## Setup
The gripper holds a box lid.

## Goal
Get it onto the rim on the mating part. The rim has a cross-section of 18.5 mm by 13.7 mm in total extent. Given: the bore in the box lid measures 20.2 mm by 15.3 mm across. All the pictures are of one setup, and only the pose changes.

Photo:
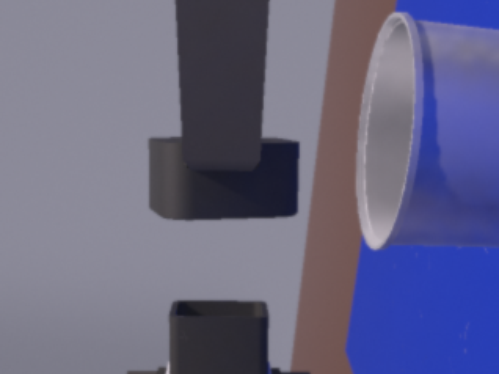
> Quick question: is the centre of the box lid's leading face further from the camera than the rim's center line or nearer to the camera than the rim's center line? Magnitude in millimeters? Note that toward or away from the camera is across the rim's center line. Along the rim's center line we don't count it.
4.8 mm nearer
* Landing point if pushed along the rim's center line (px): [221, 314]

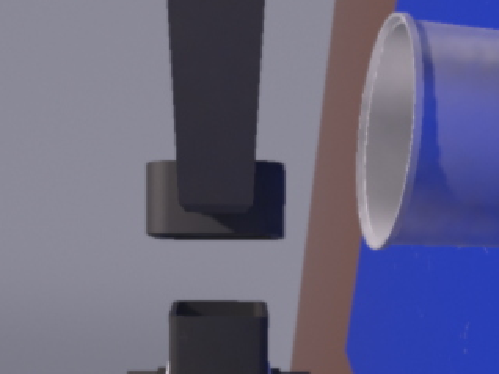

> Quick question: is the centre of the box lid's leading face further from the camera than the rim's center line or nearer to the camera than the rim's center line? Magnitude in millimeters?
2.2 mm nearer
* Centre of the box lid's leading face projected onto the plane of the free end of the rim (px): [216, 311]

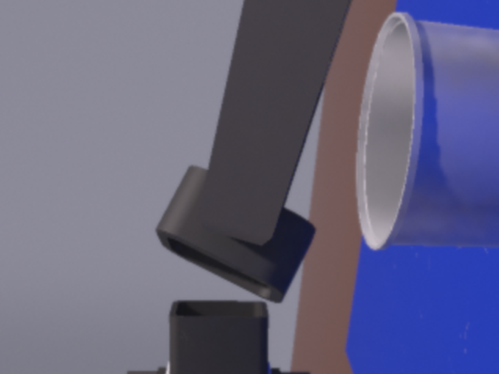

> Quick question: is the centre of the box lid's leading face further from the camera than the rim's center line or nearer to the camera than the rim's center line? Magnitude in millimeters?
10.1 mm nearer
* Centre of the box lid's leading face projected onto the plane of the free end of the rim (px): [219, 322]

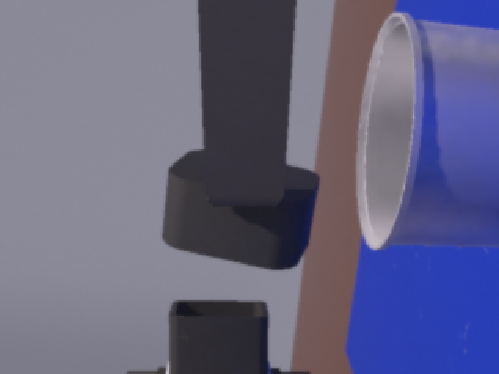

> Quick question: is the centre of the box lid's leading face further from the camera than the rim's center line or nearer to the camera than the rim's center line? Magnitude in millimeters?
5.8 mm nearer
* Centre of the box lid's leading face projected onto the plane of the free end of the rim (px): [236, 316]

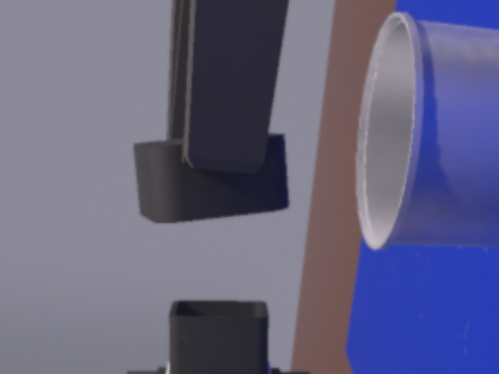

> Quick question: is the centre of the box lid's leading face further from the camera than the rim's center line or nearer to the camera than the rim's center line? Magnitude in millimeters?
6.2 mm nearer
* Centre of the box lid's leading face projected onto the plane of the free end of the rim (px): [213, 316]

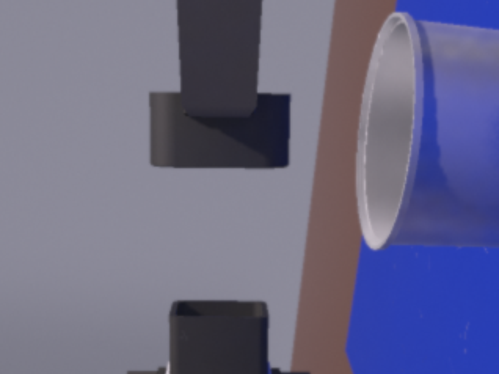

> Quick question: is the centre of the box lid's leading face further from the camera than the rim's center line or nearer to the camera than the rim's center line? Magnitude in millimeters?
0.0 mm
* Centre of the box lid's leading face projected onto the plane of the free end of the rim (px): [219, 308]

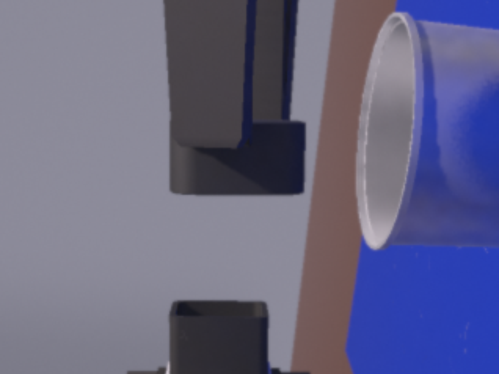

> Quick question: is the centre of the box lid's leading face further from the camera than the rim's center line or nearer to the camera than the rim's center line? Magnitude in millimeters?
3.9 mm further
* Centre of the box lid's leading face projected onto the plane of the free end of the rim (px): [235, 303]

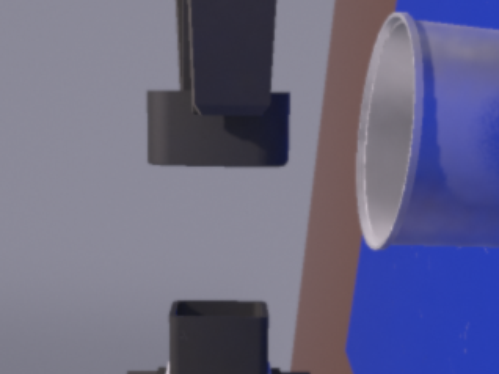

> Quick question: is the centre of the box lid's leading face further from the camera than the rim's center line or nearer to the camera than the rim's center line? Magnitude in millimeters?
0.2 mm nearer
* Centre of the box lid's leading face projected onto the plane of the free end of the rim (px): [219, 308]
